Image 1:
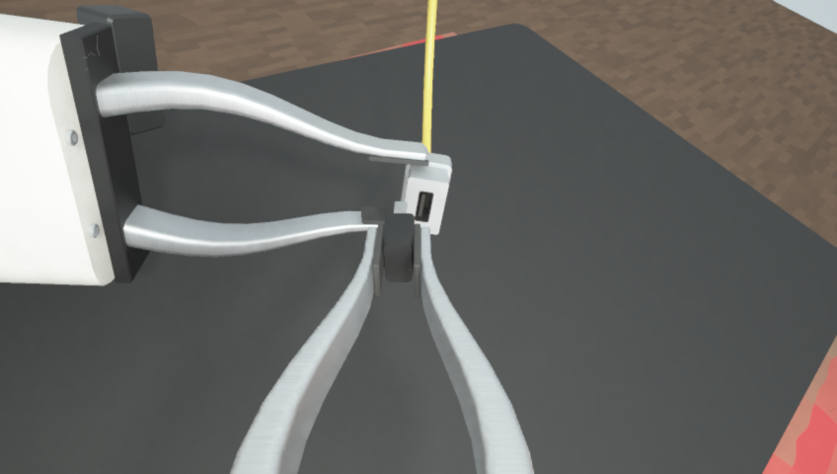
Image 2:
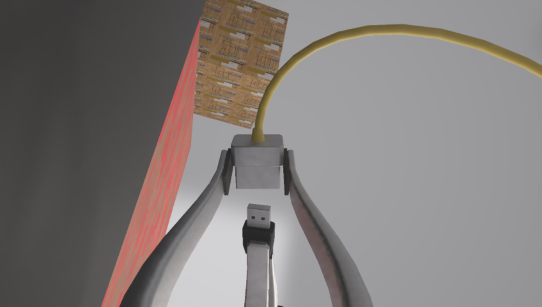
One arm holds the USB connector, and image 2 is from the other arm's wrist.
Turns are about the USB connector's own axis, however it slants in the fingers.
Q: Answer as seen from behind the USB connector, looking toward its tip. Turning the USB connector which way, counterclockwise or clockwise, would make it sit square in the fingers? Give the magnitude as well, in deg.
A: 0°
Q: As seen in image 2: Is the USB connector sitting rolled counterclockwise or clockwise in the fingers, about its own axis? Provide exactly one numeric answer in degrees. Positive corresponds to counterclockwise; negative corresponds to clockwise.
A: 0
